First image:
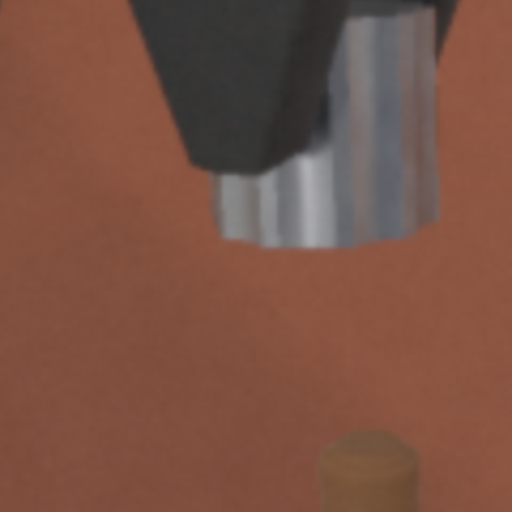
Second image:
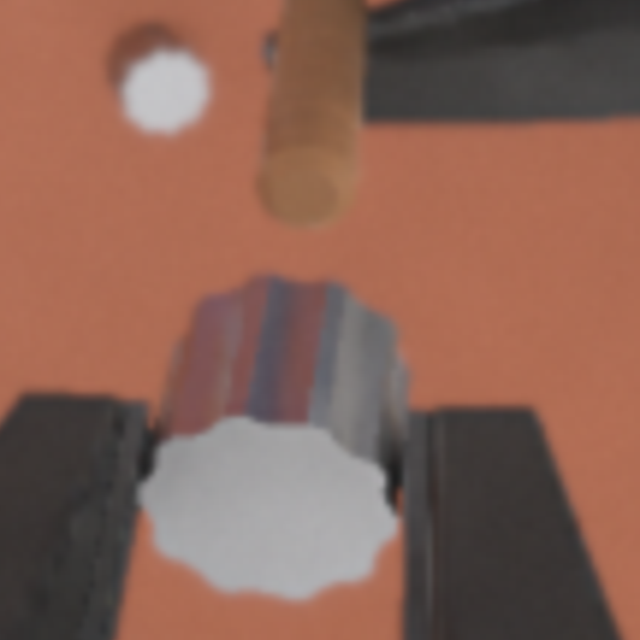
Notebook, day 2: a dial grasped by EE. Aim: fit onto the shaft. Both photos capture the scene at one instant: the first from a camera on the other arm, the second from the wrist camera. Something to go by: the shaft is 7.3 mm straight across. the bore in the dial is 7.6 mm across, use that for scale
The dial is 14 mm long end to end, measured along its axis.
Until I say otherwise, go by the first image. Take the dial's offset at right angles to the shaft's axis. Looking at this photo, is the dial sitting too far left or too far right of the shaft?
It's sitting too far left.
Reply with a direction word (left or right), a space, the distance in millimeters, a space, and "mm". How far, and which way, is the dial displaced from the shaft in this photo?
left 3 mm
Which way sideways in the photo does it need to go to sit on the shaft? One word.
right
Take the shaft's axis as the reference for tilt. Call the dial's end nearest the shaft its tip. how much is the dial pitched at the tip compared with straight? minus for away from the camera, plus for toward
+3.1°
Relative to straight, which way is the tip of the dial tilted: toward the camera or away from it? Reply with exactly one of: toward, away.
toward
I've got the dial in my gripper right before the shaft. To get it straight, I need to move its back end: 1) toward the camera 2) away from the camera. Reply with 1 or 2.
1
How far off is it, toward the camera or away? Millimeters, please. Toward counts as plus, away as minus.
-1 mm
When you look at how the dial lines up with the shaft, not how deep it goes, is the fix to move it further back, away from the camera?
No
